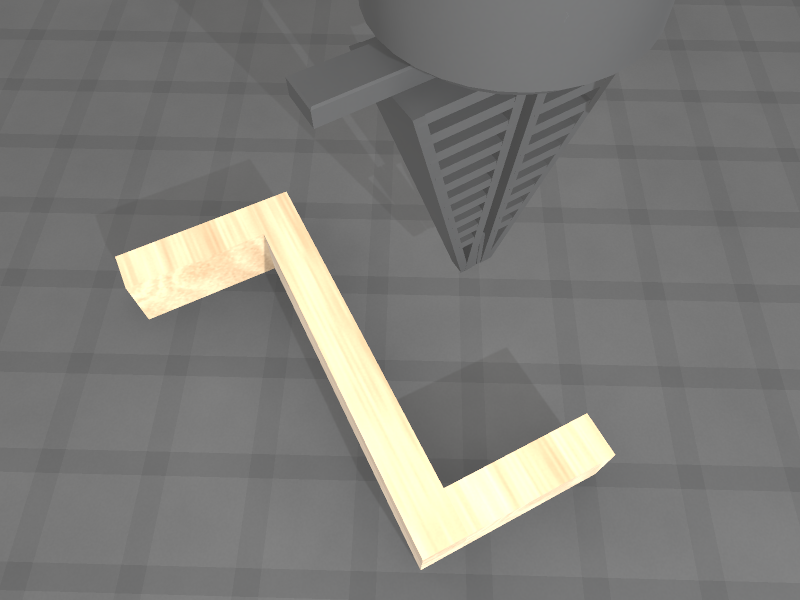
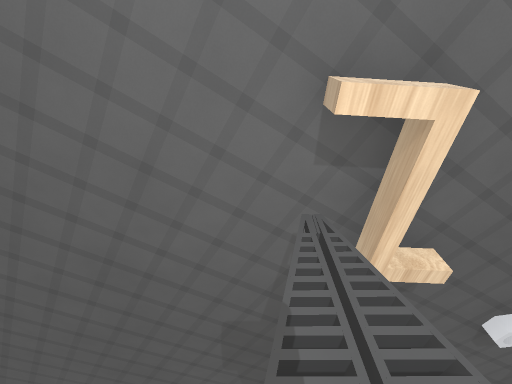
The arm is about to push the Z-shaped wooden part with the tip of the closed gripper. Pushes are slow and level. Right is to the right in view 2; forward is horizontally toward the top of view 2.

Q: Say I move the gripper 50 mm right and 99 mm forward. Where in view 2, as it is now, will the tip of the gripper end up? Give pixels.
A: (451, 40)

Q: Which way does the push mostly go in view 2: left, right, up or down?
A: up

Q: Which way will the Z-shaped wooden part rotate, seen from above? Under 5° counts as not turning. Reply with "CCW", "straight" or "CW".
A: CW

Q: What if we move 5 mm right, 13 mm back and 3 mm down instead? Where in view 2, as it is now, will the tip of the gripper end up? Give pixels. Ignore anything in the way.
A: (315, 229)

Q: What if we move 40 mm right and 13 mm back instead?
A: (366, 232)
